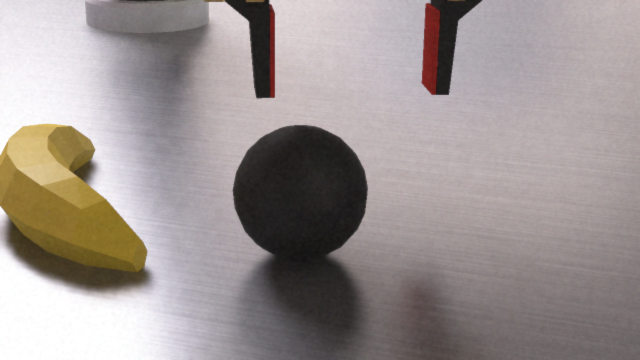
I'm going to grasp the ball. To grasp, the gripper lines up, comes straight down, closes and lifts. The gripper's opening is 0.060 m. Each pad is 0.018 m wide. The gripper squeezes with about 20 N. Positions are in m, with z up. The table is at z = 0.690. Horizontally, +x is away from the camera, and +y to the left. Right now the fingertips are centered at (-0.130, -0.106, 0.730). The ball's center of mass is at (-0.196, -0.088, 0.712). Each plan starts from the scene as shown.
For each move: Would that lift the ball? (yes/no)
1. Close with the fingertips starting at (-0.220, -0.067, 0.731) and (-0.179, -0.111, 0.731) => no
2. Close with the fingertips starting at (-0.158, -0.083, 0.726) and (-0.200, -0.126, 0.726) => no
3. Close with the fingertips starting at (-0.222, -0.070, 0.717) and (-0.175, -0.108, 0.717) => yes
